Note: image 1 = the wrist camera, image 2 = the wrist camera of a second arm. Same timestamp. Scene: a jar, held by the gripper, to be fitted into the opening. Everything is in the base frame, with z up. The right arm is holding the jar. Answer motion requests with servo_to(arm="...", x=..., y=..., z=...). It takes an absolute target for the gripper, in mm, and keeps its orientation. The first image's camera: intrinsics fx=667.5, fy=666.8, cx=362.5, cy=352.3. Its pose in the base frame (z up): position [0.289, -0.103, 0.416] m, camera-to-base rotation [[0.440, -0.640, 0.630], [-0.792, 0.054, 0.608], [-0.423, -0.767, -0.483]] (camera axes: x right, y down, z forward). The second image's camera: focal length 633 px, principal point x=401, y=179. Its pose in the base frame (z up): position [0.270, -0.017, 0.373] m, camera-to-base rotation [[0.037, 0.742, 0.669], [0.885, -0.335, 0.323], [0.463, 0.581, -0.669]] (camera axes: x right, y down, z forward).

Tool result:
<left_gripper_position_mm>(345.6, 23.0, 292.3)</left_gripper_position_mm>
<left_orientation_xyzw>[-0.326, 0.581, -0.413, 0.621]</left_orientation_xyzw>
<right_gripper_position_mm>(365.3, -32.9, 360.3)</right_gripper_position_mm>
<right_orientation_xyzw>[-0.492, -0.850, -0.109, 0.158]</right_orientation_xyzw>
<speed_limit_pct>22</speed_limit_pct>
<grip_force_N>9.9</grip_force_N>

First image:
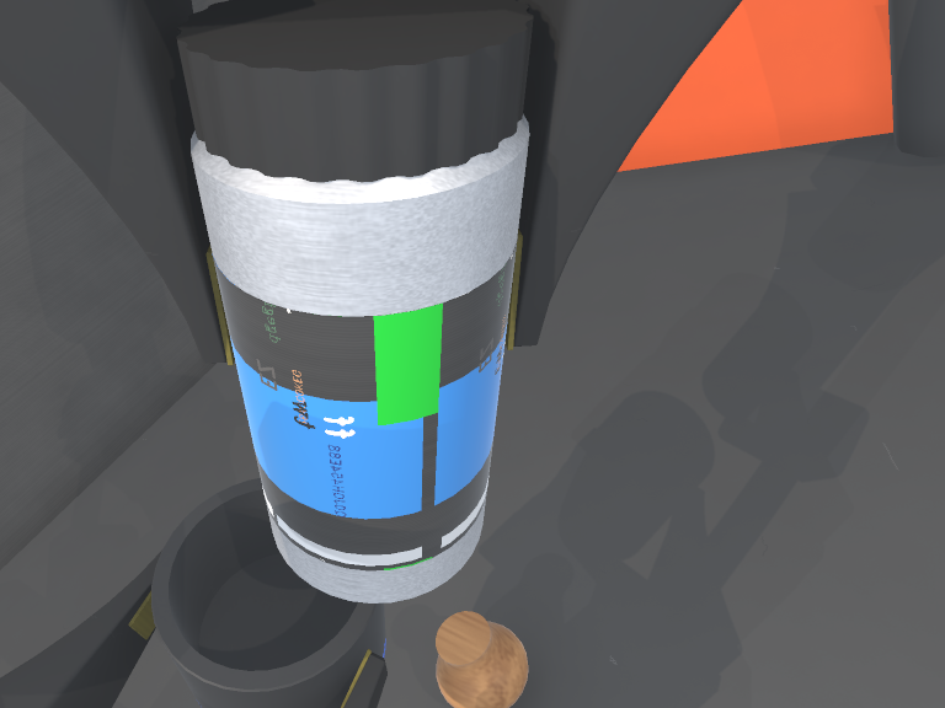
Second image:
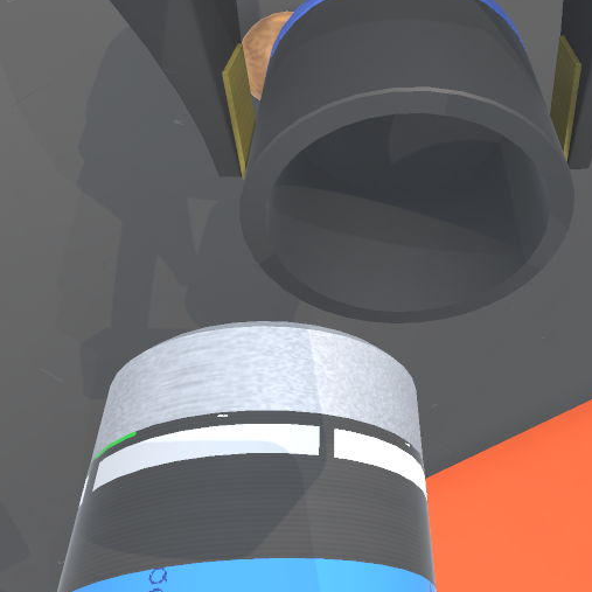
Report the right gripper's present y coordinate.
-32.9

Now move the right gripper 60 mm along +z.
servo_to(arm="right", x=365.3, y=-32.9, z=420.3)

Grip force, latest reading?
9.9 N
